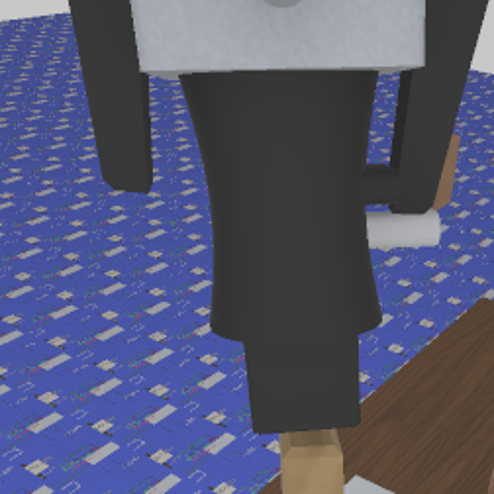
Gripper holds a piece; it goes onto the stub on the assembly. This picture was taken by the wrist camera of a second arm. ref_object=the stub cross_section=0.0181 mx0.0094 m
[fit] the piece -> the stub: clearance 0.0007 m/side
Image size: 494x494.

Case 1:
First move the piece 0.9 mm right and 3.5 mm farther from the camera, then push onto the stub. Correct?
Yes. It's already straight, so go ahead.

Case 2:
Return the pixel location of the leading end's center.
(301, 400)

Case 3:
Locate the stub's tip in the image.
(308, 427)

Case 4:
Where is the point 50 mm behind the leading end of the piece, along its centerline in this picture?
(276, 32)

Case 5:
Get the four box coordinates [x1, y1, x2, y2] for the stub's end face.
[285, 410, 333, 447]

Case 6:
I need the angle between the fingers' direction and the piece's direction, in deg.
11.0°

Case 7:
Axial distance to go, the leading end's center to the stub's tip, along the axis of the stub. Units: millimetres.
6.0 mm

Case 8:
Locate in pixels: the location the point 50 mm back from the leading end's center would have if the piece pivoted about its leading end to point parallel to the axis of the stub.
(289, 33)

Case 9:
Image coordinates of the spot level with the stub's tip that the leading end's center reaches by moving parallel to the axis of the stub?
(303, 436)

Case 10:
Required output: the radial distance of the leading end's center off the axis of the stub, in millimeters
3.7 mm
